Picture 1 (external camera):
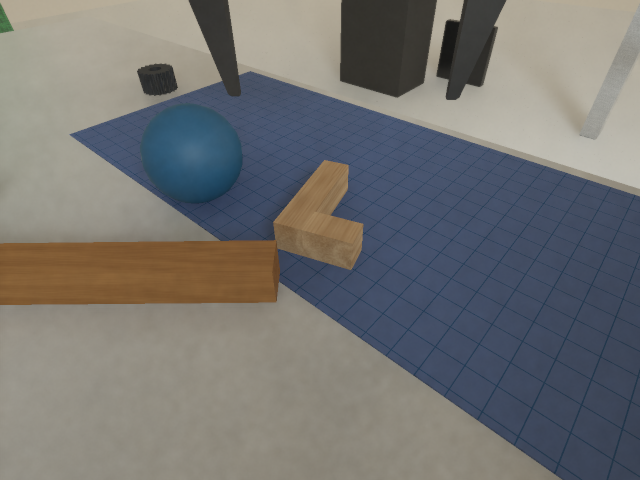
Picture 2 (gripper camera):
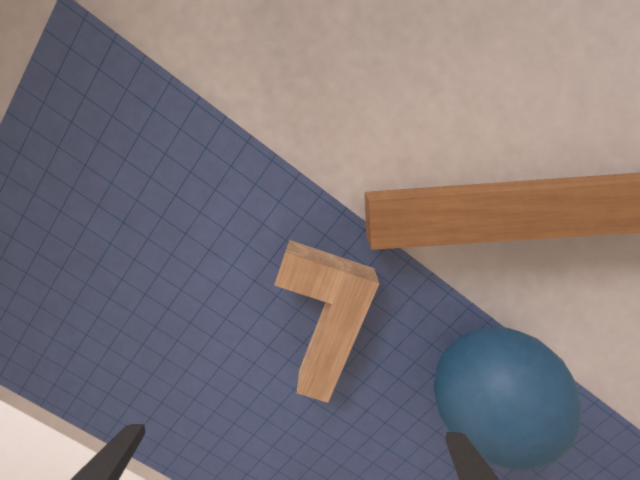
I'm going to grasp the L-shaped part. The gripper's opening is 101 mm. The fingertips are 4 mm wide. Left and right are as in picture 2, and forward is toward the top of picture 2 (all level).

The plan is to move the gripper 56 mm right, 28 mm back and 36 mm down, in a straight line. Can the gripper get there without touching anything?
No.

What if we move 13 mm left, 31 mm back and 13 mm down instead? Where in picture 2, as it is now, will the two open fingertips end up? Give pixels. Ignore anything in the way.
[140, 463] and [394, 470]

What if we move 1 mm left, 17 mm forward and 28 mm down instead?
[170, 337] and [425, 343]

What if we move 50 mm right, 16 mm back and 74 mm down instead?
[306, 345] and [494, 349]
